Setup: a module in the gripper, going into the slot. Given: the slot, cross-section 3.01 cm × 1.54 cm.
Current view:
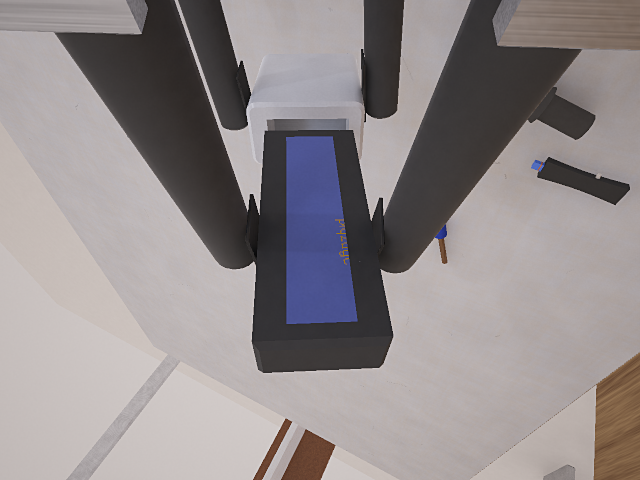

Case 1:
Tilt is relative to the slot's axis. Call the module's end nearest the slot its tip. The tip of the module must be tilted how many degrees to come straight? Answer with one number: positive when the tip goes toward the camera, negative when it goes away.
-5°
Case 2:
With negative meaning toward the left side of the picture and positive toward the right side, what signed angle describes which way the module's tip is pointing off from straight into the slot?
-4°
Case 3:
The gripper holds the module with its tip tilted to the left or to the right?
The tip is tilted to the left.
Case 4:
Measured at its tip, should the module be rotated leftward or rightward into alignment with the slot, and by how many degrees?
Rightward, 4°
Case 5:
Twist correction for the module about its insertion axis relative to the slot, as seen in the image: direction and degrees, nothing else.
counterclockwise 2°
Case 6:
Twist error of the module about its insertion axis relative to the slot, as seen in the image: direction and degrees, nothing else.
clockwise 2°
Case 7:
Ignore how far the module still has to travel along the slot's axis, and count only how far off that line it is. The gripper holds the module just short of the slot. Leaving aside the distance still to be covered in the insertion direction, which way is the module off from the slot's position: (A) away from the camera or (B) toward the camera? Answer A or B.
B
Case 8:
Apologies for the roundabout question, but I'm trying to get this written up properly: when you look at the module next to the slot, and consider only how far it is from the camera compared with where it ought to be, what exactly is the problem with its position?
It's too close to the camera
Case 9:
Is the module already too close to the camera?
Yes
